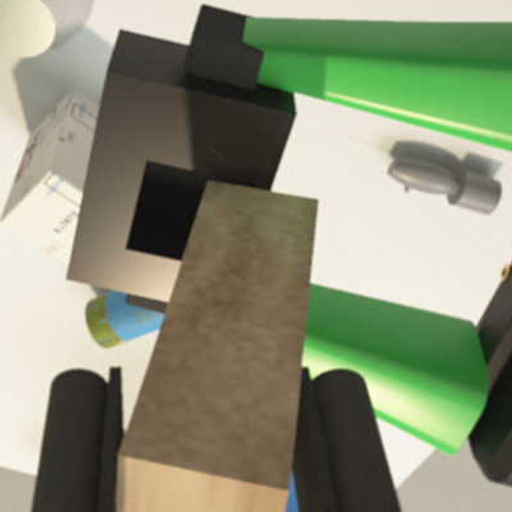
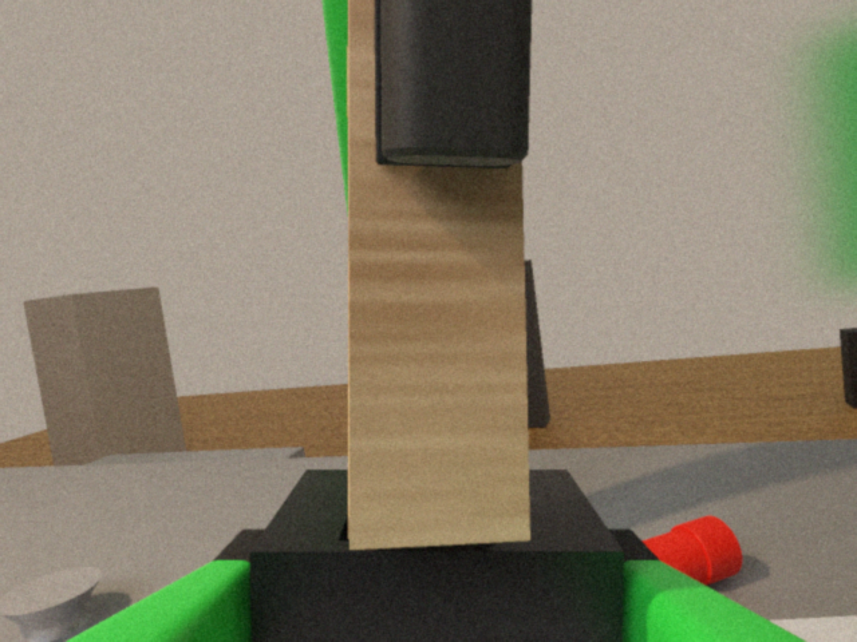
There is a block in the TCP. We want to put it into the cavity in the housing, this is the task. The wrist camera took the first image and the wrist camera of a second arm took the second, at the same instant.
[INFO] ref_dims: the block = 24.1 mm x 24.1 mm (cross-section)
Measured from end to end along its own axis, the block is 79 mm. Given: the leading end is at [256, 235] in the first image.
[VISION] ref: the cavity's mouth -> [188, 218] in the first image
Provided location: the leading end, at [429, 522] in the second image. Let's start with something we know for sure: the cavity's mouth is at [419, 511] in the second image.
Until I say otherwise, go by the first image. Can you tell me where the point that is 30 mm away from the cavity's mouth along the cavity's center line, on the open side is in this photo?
[181, 301]
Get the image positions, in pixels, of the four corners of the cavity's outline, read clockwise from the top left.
[146, 159], [256, 184], [227, 271], [124, 249]
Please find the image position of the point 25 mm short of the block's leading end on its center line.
[241, 303]
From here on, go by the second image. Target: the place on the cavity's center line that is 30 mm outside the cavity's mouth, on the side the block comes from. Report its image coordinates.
[419, 341]
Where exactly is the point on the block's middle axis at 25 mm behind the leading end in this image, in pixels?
[427, 357]
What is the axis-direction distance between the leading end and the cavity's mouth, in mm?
4
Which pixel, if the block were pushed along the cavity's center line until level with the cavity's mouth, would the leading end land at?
[429, 548]
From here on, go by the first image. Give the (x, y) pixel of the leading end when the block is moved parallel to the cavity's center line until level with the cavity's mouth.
[255, 225]
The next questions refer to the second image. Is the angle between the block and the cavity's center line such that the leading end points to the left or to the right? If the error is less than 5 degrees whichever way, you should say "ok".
ok
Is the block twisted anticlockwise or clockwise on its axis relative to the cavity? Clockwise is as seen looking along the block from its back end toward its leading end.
Anticlockwise
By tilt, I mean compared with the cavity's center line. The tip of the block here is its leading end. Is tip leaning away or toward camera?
toward
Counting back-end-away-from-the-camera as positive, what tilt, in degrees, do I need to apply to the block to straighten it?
-7.9 degrees
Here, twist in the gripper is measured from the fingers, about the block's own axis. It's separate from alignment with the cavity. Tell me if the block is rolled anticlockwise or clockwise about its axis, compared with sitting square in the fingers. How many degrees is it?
4.0 degrees clockwise
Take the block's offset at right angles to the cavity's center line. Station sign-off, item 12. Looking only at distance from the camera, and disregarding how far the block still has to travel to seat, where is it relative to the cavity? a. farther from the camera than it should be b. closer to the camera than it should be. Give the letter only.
b
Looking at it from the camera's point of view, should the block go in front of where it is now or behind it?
behind
